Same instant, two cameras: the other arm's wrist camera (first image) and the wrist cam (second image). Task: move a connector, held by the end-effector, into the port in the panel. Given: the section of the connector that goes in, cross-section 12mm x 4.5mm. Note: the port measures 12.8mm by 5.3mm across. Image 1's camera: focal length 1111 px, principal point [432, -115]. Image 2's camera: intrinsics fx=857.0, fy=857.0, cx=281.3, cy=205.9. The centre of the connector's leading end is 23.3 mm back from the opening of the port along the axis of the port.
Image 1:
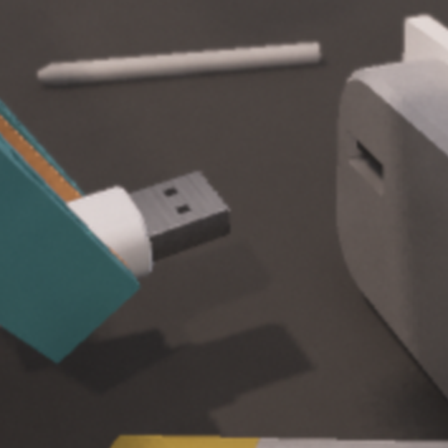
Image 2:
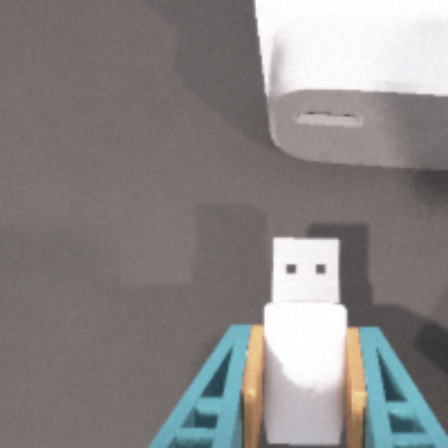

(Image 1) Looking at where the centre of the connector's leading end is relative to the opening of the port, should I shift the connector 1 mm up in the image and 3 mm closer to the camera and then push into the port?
No. Swing the connector's tail end 6° up in the image, pivoting on its tip. Then make that move, and slide it straight in.
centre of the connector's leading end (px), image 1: [215, 201]
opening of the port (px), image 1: [365, 162]
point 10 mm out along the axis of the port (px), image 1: [305, 176]
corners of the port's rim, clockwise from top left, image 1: [348, 130], [383, 165], [382, 197], [347, 160]
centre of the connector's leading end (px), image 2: [306, 240]
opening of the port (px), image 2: [327, 119]
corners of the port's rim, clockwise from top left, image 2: [293, 111], [362, 115], [361, 127], [294, 122]
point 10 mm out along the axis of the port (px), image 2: [324, 168]
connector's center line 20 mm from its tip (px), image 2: [304, 351]
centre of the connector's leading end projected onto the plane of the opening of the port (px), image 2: [315, 123]
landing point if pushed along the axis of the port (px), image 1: [358, 169]
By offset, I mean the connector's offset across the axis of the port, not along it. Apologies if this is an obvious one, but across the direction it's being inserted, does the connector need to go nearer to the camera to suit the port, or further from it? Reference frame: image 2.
nearer
